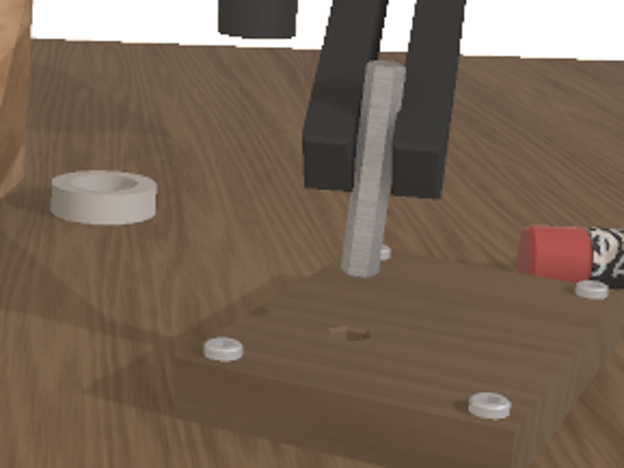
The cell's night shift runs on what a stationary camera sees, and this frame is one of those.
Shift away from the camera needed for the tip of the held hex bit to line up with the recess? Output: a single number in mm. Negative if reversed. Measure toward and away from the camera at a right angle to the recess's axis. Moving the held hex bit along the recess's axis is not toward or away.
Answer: +0.3
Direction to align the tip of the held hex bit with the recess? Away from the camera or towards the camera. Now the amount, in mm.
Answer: 0.3 mm away
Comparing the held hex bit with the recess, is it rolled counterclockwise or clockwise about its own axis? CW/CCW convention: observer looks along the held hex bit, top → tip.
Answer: counterclockwise
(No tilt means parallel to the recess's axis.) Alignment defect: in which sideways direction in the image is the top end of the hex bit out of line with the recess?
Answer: Right
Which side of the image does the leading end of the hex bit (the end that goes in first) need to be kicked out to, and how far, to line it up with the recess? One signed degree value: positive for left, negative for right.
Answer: -3°
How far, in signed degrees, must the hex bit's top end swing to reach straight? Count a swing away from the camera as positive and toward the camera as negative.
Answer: +3°
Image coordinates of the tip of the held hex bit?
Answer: [359, 272]
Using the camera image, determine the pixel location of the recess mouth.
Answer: [349, 333]
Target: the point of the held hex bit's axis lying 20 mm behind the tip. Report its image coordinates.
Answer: [374, 157]
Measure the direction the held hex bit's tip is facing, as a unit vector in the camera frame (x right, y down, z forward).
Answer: [-0.11, 0.94, 0.34]
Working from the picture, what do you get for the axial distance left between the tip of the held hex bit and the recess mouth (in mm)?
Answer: 10.9
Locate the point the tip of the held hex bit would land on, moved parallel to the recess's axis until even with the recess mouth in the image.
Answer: [354, 334]
